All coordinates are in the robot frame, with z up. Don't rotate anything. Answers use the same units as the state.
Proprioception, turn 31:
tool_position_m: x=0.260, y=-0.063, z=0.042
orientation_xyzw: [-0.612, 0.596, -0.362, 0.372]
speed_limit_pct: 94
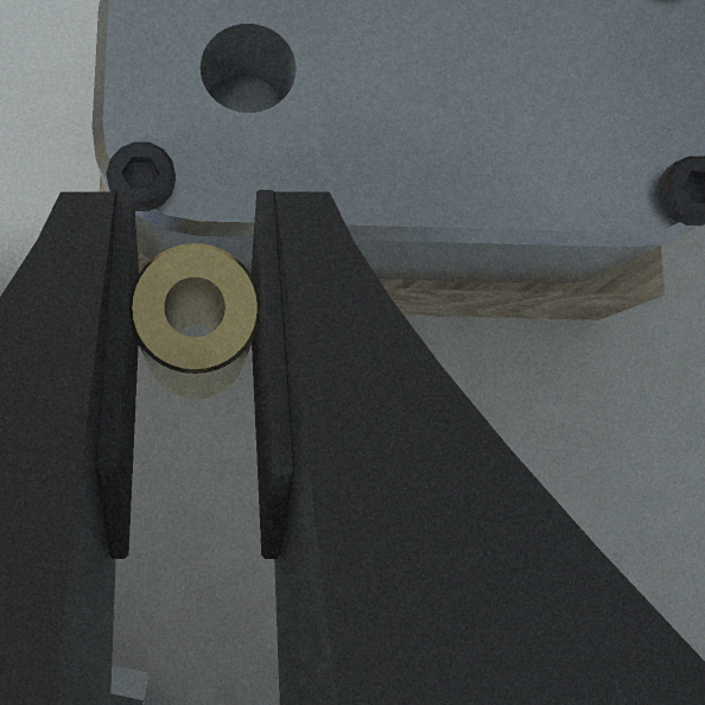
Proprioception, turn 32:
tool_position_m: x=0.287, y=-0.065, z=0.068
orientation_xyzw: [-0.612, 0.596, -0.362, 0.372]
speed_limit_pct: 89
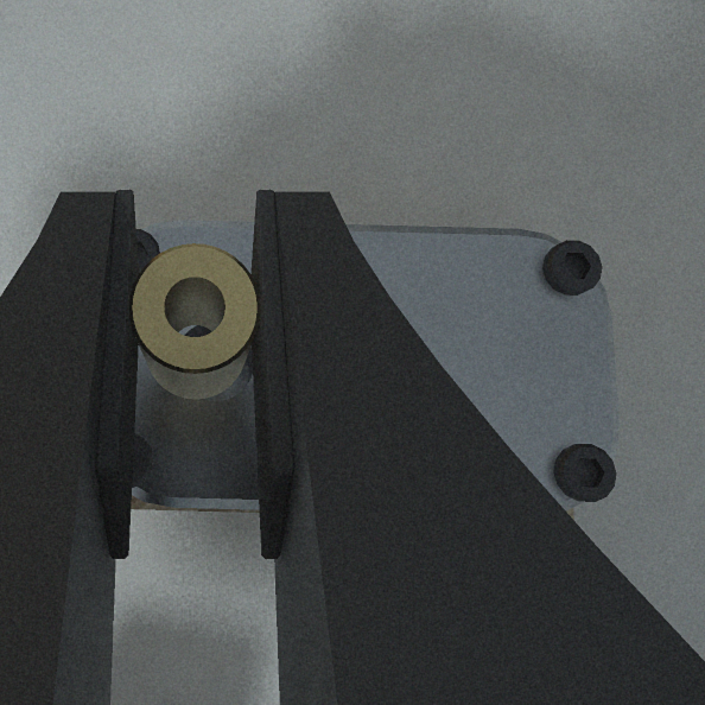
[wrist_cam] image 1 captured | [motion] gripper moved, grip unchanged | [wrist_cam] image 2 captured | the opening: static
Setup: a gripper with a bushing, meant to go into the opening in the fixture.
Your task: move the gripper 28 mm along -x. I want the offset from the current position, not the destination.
x=-0.028, y=0.000, z=0.000

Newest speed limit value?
89%
